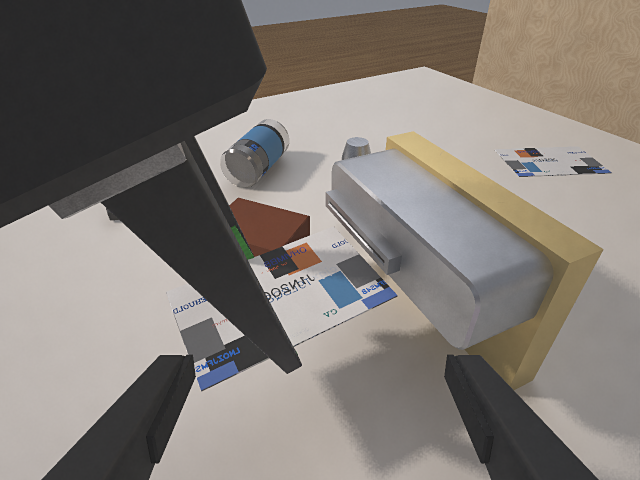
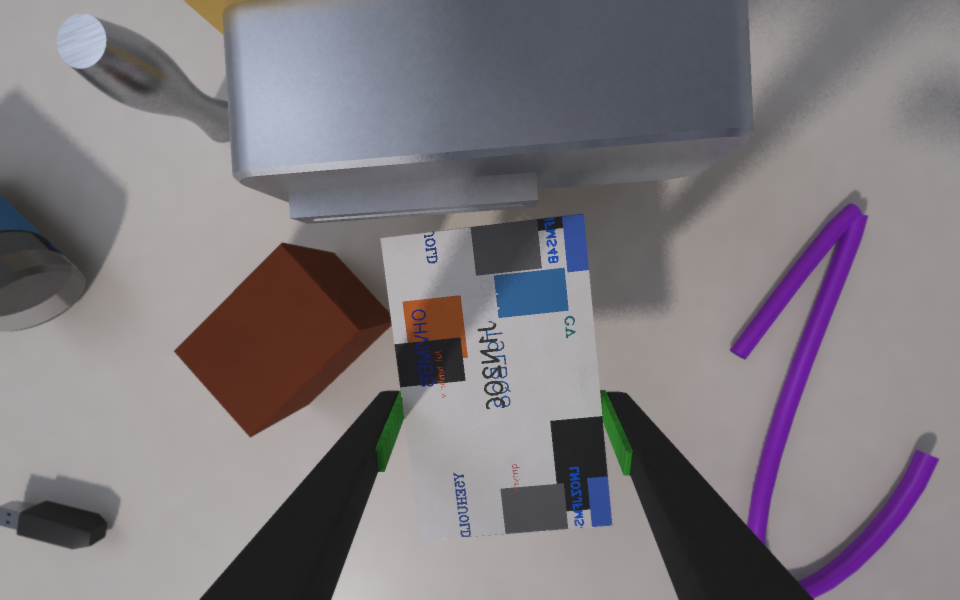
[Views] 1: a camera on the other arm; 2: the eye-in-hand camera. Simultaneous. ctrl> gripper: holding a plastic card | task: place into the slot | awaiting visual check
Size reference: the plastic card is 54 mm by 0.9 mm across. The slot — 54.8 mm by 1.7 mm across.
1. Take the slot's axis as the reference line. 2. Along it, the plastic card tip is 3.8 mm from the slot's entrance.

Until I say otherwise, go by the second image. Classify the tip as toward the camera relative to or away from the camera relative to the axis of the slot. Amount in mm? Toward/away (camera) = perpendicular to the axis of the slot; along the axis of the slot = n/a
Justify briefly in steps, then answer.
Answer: The second image: tip at (480, 225), slot at (415, 212)
The first image: tip at (362, 258), slot at (353, 229)
Let g be the gap along the axis, d the offset away from the second image's camera, and s the offset to the right in the second image
s ≈ 16.9 mm
In the second image it looks 3.9 mm out along the axis: 0.98 g + 0.19 d - 0.01 s = 3.9
In the first image it looks 14.0 mm across the axis (down is positive): 0.65 d + 0.76 s = 14.0
Solving: g = 3.8 mm, d = 1.8 mm
=> away, 1.8 mm

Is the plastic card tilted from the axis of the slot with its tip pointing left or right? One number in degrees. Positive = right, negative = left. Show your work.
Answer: Tip at (480, 225)
50 mm back along its center line: (501, 408)
If it were straight, that would be at (491, 413)
The difference has a component of 11.4 px right
At about 3.69 px/mm, that's 11.4 / 3.69 = 3.1 mm
Its tail end leans asin(3.1 / 50) = 4° that way, so its tip points left
=> -4

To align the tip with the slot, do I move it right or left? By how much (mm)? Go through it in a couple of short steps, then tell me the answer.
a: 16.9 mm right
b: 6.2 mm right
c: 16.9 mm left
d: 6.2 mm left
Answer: Tip at (480, 225), slot at (415, 212)
Gap along the axis ≈ 3.8 mm
Pushed straight in, it lands at (479, 211)
Its miss has a component of 64.8 px right
Scale that way ≈ 3.84 px/mm
Offset = 64.8 / 3.84 = 16.9 mm
=> c

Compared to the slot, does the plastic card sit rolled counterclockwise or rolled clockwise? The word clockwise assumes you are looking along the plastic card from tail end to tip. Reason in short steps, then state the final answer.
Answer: Across its tip, its midline runs from (385, 237) to (578, 214)
Matched to the slot, that would run from (386, 237) to (578, 213)
So it's rolled about 2° clockwise
=> clockwise
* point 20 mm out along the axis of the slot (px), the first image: (316, 240)
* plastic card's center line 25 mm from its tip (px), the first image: (315, 278)
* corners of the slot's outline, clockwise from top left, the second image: (313, 219), (519, 204), (519, 205), (316, 220)
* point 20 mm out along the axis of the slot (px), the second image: (419, 290)
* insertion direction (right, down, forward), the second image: [-0.06, -1.00, -0.02]
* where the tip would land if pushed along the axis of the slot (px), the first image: (369, 255)
